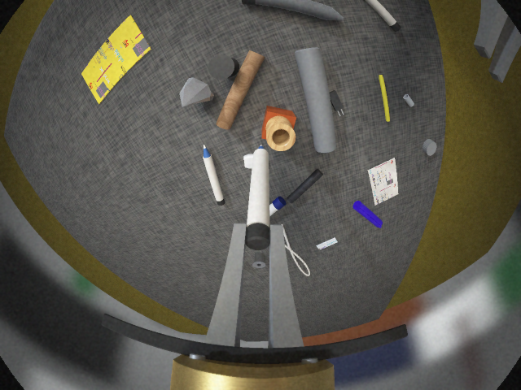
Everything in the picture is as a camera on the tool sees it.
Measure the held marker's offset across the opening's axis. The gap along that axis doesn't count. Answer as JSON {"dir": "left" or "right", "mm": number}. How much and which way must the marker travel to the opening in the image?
{"dir": "right", "mm": 19}
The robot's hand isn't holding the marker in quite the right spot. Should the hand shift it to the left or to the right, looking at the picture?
It should shift it to the right.
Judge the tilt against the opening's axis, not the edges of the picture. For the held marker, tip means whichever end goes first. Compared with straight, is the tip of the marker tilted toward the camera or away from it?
The tip is tilted 5° toward the camera.
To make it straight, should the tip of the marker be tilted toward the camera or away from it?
The tip should be tilted 5° away from the camera.
